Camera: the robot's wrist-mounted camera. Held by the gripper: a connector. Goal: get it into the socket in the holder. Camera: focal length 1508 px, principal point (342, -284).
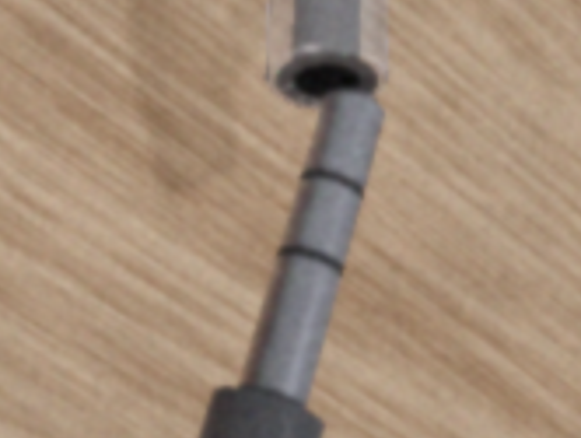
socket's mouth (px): (326, 81)
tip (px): (356, 98)
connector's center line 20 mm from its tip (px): (300, 296)
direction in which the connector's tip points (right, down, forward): [0.26, -0.75, 0.61]
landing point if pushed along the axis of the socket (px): (356, 76)
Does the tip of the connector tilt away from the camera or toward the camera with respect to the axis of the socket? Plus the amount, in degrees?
4.7 degrees toward
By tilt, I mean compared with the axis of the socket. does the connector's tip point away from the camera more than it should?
no
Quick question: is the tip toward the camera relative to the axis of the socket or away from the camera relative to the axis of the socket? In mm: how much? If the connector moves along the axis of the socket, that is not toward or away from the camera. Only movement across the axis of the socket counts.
1 mm toward
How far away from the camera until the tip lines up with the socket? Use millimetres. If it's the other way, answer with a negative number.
1
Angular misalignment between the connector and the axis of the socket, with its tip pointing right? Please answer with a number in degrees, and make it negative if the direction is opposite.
15.7
